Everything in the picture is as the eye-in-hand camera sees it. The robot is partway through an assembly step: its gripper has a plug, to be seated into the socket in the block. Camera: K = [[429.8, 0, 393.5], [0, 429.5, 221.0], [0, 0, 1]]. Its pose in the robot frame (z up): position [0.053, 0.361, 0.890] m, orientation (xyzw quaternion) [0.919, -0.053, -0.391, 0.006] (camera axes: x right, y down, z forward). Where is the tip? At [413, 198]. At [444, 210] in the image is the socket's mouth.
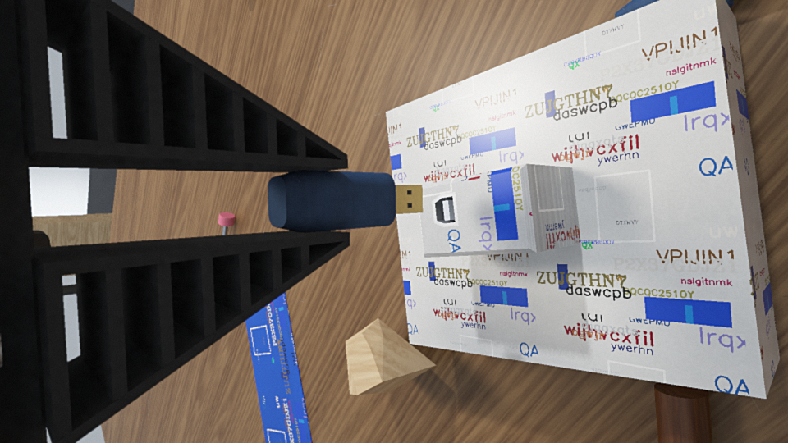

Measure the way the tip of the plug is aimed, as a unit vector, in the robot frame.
[0.00, 0.00, -1.00]
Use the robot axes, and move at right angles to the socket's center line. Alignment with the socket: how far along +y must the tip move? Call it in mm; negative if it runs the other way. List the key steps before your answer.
Move down in the image ≈ 3.9 mm, along [-0.09, -1.00, 0.00]
Move farther from the camera ≈ 3.5 mm, along [-1.00, 0.09, 0.00]
y: 3.9 × -1.0 + 3.5 × 0.09 = -3.6 mm
=> -3.6
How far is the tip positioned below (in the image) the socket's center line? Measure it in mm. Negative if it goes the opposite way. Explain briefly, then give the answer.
Tip at [413, 198], socket at [444, 210]
Gap along the axis ≈ 18.2 mm
Pushed straight in, it lands at [452, 198]
Its miss has a component of 12.1 px up in the image
Scale that way ≈ 3.09 px/mm
Offset = 12.1 / 3.09 = 3.9 mm
=> -3.9
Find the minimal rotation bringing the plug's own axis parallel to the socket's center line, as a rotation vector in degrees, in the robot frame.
[0, 0, 0]
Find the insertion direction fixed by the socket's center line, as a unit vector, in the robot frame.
[0.00, 0.00, -1.00]
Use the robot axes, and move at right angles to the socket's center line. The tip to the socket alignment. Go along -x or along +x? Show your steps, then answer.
Move down in the image ≈ 3.9 mm, along [-0.09, -1.00, 0.00]
Move farther from the camera ≈ 3.5 mm, along [-1.00, 0.09, 0.00]
x: 3.9 × -0.09 + 3.5 × -1.0 = -3.9 mm
=> -x
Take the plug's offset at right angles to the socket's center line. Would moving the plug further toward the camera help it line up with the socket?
No
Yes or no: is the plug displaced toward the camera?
Yes
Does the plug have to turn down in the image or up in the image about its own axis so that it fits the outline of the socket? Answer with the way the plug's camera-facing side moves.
up
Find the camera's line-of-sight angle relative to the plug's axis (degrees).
43
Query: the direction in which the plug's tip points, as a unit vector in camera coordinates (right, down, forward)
[0.72, -0.05, 0.69]
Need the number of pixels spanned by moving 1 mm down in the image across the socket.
3.1
